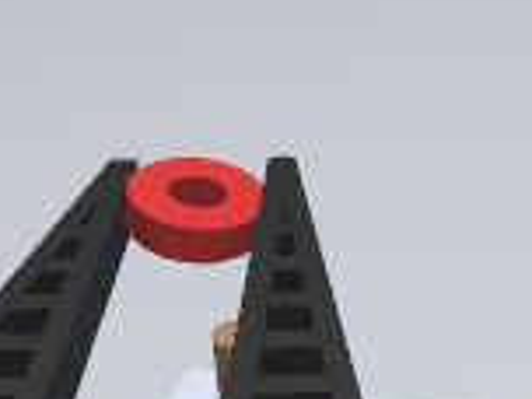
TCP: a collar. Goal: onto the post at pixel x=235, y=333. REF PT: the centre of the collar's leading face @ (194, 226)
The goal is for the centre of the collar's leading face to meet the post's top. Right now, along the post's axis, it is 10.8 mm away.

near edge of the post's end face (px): (237, 346)
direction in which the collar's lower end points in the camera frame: [-0.16, 0.87, 0.47]
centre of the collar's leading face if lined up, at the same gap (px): (229, 263)
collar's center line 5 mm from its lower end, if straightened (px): (190, 193)
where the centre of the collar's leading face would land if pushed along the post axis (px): (201, 293)
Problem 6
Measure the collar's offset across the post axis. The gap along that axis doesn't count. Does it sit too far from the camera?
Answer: Yes.
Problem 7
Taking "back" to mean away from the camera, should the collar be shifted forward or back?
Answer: forward
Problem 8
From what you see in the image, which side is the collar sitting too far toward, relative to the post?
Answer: The left
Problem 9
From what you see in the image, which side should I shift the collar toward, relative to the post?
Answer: The right
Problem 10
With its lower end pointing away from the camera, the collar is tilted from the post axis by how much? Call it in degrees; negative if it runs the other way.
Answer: 2
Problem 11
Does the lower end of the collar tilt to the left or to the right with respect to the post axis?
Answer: left
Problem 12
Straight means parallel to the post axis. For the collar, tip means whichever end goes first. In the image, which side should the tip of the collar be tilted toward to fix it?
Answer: Right
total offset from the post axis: 11 mm
